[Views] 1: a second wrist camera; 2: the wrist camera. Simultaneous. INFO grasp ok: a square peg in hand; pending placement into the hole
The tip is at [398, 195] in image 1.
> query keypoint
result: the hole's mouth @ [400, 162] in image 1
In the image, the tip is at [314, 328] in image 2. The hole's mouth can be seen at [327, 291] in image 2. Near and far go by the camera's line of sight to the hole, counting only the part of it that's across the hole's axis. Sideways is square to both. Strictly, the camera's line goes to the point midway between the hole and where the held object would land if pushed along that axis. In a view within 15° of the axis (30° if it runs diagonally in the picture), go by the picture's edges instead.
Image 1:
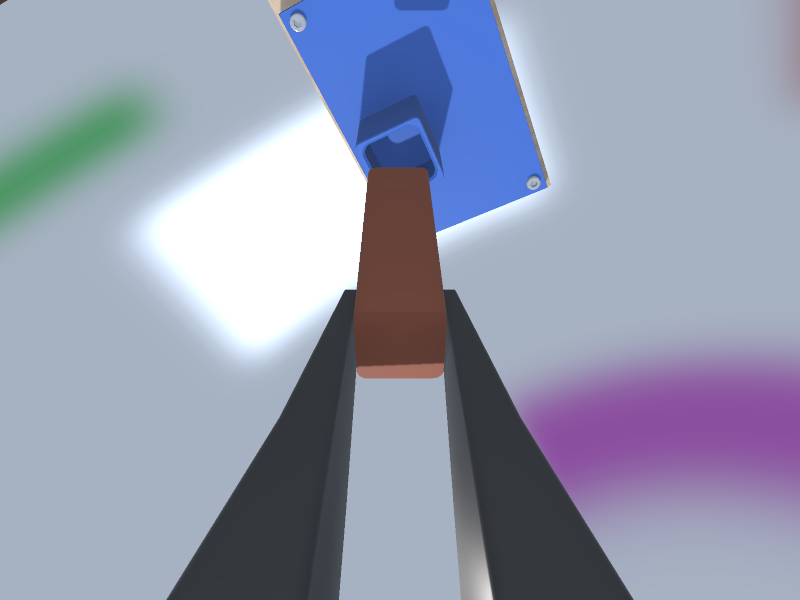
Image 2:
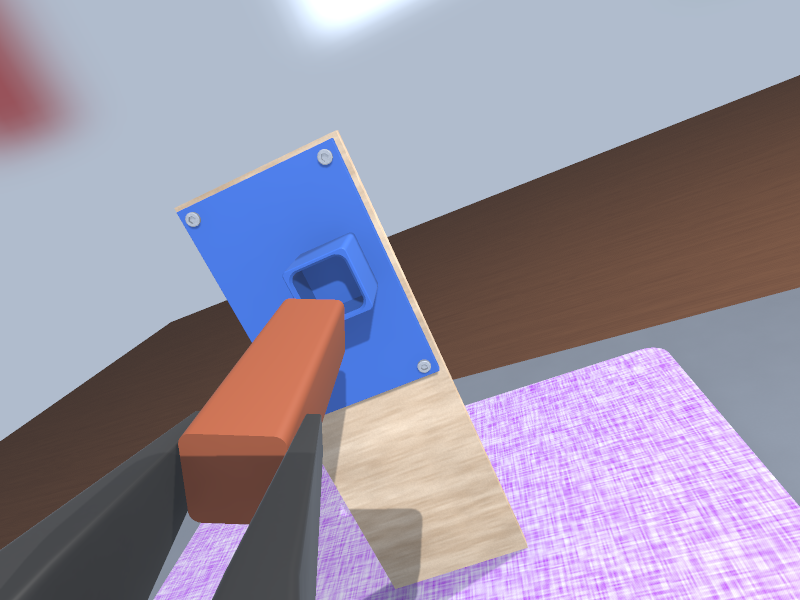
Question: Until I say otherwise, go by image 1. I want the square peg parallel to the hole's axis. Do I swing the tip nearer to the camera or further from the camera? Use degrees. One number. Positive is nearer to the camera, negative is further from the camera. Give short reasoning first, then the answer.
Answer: If it were straight, the square peg would be seen about 26° from end-on
It's seen about 26° from end-on
Its rear end leans 26 - 26 = 0°
So: 0

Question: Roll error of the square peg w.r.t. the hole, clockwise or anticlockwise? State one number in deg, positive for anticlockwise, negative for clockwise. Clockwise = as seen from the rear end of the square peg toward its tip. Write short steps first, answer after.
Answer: Across its tip, its midline runs from [368, 195] to [427, 195]
Matched to the hole, that would run from [372, 207] to [425, 183]
So it's rolled about 25° clockwise
So: -25

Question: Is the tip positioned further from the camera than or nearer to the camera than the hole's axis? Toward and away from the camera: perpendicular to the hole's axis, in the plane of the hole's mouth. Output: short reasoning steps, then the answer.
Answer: Image 1: tip at [398, 195], hole at [400, 162]
Image 2: tip at [314, 328], hole at [327, 291]
Let g be the gap along the axis, d the offset away from image 1's camera, and s the offset to the right in image 1
s ≈ -1.1 mm
In image 1 it looks 10.9 mm out along the axis: 0.38 g + 0.93 d + 0.01 s = 10.9
In image 2 it looks 12.6 mm out along the axis: 0.35 g - 0.82 d + 0.46 s = 12.6
Solving: g = 33.2 mm, d = -1.8 mm
So: nearer
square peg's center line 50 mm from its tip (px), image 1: [399, 280]
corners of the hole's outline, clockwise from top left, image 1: [361, 148], [415, 123], [438, 175], [387, 197]
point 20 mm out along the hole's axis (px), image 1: [401, 183]
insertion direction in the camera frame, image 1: [-0.01, -0.61, 0.80]
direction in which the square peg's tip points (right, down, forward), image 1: [-0.01, -0.61, 0.80]
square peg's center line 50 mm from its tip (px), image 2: [272, 409]
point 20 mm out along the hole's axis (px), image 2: [318, 309]
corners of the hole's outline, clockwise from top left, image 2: [288, 276], [341, 253], [366, 305], [315, 327]
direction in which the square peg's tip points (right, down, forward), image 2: [0.03, -0.32, 0.95]
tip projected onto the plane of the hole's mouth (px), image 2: [330, 295]
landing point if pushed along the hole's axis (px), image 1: [397, 157]
